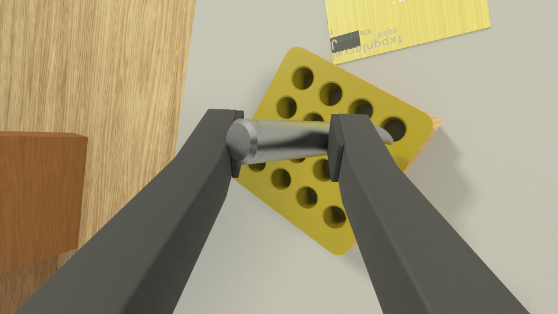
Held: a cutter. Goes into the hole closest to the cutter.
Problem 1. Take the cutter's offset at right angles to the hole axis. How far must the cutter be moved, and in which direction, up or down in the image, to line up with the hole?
3.3 mm up
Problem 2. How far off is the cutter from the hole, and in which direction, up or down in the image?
3.3 mm down
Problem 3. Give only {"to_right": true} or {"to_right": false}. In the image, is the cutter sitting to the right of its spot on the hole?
{"to_right": false}
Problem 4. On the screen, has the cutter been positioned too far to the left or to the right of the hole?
It has been positioned too far to the left.
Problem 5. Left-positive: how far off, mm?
2.8 mm
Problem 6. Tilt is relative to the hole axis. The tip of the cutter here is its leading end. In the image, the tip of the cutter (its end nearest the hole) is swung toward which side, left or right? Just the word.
right
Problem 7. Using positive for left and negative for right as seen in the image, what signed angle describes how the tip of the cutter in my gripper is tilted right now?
-19°
